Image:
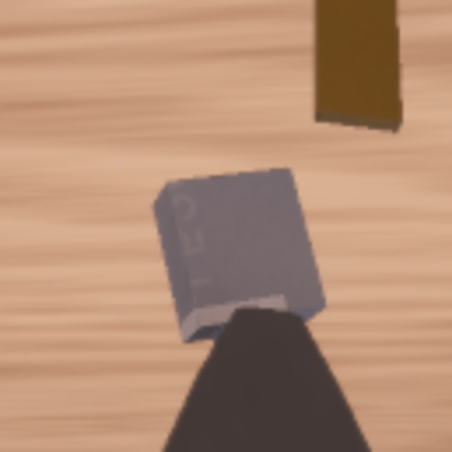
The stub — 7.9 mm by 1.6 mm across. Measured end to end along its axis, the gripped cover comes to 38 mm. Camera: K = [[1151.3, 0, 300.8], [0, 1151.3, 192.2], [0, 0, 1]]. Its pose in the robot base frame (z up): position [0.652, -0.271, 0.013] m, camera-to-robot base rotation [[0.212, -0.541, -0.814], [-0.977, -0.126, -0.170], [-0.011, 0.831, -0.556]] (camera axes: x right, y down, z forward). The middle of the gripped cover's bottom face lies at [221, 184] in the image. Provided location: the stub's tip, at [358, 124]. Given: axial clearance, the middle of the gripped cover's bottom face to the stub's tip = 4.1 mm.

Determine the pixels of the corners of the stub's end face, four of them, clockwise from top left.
[317, 113], [402, 125], [397, 135], [313, 123]
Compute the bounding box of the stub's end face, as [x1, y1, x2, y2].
[313, 113, 402, 135]
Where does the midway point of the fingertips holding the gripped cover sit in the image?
[251, 347]
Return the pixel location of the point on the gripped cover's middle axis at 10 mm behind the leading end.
[246, 290]
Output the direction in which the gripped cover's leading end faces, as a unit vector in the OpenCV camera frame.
[-0.24, -0.92, 0.30]
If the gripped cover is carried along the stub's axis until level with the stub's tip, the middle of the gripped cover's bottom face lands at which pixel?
[223, 147]
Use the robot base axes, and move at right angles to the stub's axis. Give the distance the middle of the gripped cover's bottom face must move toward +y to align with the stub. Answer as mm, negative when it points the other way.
-11
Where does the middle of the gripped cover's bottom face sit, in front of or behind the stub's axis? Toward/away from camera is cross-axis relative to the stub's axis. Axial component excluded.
behind
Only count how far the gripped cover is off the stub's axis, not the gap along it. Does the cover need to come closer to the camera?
Yes.
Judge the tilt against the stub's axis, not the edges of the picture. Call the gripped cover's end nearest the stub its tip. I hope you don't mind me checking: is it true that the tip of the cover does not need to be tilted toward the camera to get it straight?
Yes
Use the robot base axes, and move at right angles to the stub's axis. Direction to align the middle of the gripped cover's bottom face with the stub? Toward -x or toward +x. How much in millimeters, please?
6 mm +x
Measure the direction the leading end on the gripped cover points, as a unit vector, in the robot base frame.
[0.21, 0.30, -0.93]
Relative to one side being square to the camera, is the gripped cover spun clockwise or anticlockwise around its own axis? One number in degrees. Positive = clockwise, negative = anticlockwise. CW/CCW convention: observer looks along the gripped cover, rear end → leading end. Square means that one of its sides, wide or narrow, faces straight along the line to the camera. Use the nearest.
21
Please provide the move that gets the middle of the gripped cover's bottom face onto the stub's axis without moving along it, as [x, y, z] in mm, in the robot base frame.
[6.1, -11.2, 0.0]
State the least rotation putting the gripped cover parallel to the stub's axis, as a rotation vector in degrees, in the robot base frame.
[-18, 12, 0]
